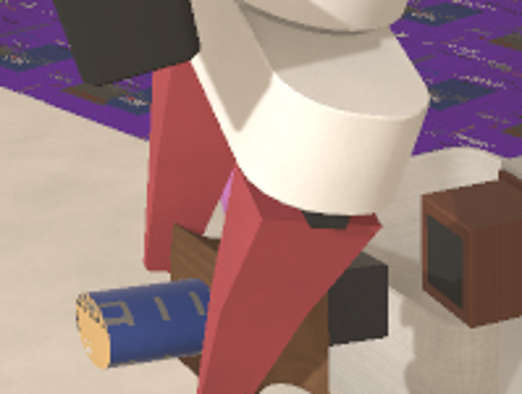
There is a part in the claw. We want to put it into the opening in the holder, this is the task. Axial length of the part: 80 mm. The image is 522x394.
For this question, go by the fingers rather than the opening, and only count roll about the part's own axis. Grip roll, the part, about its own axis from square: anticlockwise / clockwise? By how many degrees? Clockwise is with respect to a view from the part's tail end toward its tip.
23° anticlockwise
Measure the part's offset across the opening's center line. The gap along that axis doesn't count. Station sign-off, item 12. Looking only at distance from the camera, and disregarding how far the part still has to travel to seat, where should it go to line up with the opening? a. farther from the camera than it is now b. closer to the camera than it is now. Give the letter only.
b
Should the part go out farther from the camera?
No
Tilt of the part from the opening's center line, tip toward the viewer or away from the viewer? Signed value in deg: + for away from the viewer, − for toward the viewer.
1
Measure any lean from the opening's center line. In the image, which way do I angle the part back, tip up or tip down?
Tip up
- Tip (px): (372, 290)
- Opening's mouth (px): (444, 261)
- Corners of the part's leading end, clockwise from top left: (357, 247), (387, 264), (388, 334), (358, 315)
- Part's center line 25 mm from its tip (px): (289, 302)
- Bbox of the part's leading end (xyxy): [357, 247, 388, 334]
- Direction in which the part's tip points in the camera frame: [0.90, -0.14, 0.42]
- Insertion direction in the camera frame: [0.89, -0.21, 0.40]
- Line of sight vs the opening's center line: 65°
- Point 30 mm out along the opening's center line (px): (348, 282)
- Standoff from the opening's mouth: 21.3 mm
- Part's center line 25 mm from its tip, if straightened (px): (290, 309)
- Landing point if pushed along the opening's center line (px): (439, 275)
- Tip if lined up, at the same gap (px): (377, 276)
